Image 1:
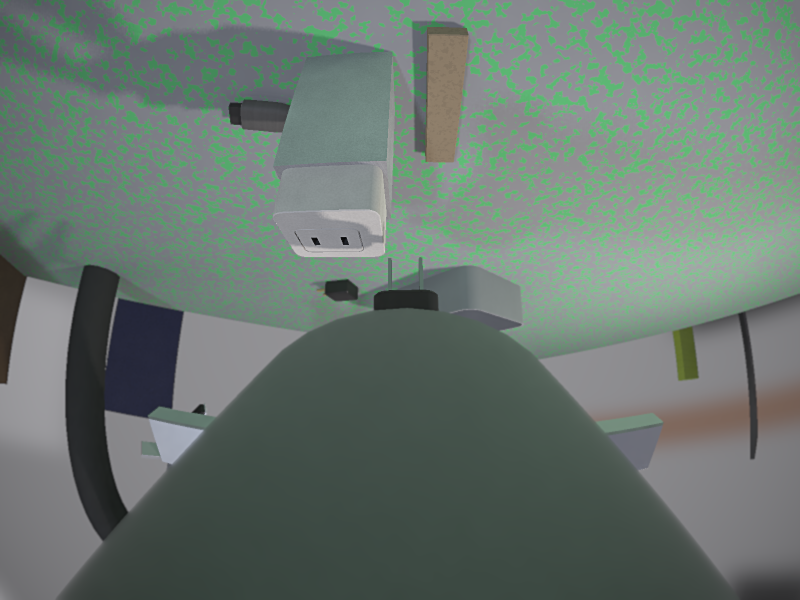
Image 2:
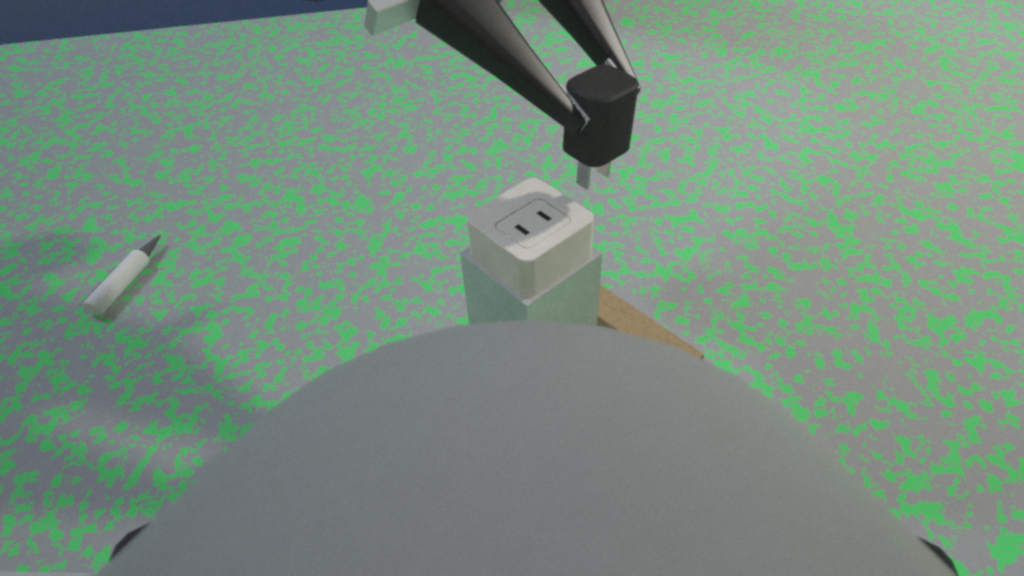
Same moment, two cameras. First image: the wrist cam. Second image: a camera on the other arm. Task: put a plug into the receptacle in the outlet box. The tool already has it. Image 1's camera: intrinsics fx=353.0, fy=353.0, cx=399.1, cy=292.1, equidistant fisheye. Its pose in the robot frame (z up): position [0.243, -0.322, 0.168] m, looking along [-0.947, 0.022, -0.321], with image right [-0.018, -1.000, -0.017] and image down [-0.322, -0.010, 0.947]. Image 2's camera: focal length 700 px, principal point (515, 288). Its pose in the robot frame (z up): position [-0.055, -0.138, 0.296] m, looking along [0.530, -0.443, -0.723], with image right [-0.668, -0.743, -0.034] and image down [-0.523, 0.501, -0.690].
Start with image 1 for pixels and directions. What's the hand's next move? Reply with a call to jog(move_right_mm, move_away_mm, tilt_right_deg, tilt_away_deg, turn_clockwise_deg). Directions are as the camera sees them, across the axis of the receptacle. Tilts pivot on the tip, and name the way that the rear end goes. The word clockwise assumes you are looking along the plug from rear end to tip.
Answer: jog(-32.1, 0.4, -2, -1, 0)
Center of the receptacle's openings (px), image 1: (330, 241)
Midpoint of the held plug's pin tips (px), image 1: (405, 259)
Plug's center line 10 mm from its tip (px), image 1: (405, 282)
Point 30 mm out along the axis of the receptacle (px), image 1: (323, 309)
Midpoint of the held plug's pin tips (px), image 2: (592, 180)
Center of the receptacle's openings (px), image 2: (533, 222)
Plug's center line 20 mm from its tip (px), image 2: (596, 141)
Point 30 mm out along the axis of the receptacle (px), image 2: (531, 164)
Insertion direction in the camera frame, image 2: [0.03, 0.69, 0.72]
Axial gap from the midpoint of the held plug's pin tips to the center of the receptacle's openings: 7.1 mm
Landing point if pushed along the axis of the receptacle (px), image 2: (591, 193)
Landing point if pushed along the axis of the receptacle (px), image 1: (405, 244)

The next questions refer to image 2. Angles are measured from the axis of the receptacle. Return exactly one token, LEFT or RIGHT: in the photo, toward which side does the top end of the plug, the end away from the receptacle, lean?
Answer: RIGHT

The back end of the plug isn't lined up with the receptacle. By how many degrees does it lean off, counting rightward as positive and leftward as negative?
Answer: +2.1°
